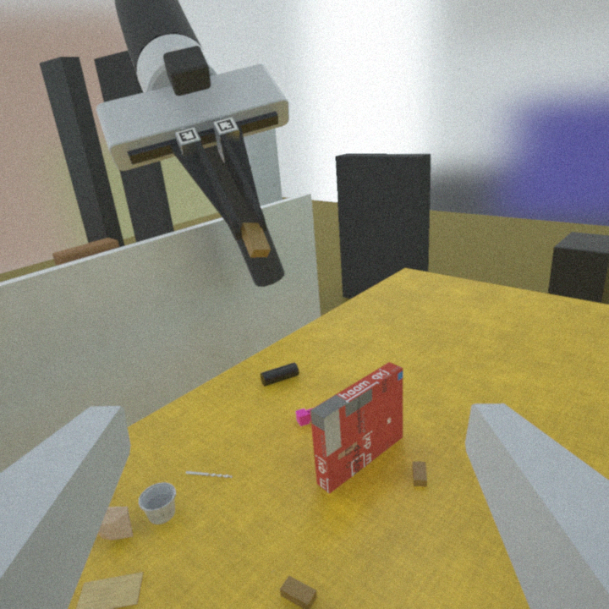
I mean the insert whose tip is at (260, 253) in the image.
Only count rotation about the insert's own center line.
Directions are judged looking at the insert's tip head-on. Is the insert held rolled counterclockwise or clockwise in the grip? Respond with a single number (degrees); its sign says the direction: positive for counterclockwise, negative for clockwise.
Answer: -23
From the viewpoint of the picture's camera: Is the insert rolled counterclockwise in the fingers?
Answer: No
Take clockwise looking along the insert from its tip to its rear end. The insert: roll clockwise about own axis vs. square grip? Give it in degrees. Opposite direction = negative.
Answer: 23
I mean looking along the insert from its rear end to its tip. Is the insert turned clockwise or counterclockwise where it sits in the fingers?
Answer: Counterclockwise
